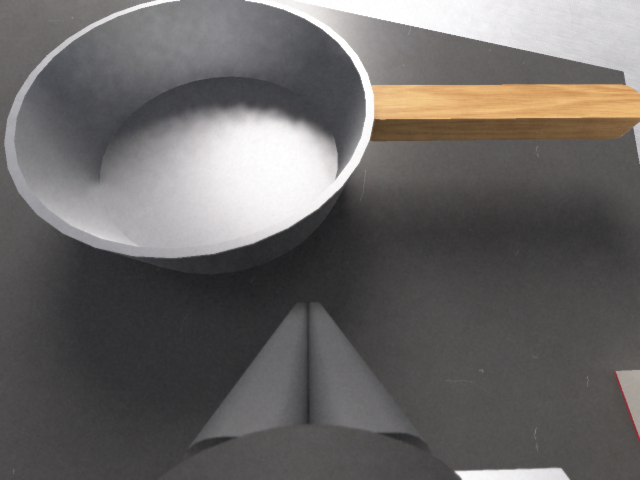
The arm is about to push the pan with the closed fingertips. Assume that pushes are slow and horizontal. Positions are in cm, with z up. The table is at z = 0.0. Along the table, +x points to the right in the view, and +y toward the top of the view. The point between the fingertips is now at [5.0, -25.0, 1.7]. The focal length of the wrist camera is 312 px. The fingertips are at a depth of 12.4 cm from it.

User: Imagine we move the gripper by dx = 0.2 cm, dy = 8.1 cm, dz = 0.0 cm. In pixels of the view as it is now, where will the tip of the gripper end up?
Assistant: [314, 157]

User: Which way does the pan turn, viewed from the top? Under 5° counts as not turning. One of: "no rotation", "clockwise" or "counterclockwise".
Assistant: counterclockwise

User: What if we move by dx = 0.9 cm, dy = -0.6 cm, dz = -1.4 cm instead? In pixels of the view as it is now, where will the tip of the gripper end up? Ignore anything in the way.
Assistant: [327, 340]

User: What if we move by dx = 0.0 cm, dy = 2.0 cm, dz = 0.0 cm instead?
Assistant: [308, 271]

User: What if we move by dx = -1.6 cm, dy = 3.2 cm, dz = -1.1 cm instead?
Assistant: [275, 256]
